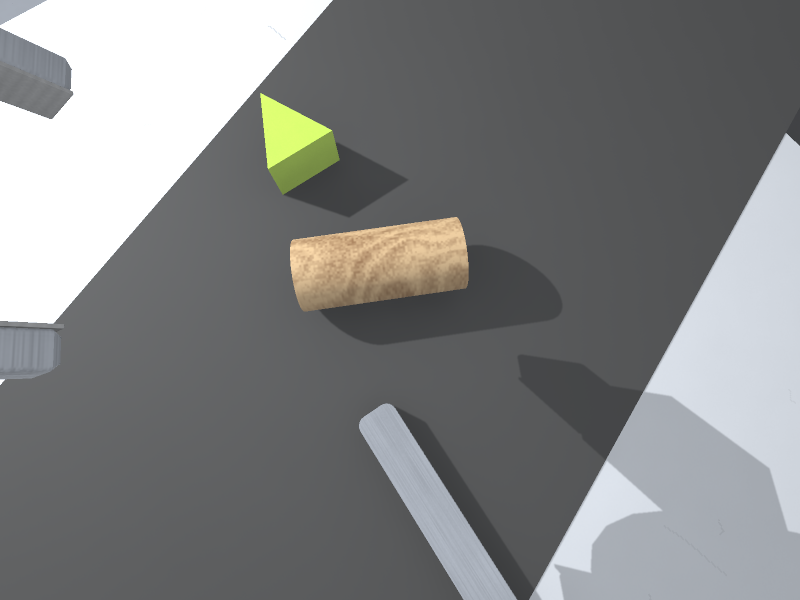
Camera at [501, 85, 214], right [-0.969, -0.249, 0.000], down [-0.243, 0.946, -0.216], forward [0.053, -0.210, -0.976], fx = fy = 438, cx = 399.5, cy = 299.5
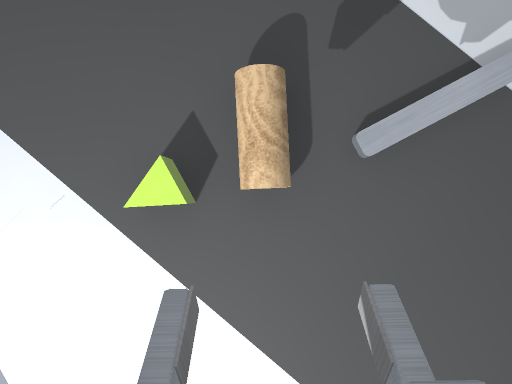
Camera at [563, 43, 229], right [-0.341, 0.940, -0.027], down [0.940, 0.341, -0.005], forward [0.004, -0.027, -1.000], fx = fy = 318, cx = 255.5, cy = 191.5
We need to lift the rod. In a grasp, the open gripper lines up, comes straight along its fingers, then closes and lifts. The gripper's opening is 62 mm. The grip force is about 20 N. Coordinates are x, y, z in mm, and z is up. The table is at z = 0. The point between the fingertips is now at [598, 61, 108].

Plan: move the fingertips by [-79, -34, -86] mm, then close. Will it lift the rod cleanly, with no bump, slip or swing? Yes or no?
Yes

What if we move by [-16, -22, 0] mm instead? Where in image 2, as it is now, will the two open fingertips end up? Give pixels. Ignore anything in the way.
[158, 238] and [320, 233]

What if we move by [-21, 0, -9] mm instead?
[218, 243] and [370, 239]

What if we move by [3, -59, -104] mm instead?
[149, 224] and [236, 222]

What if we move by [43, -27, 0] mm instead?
[92, 379] and [253, 376]
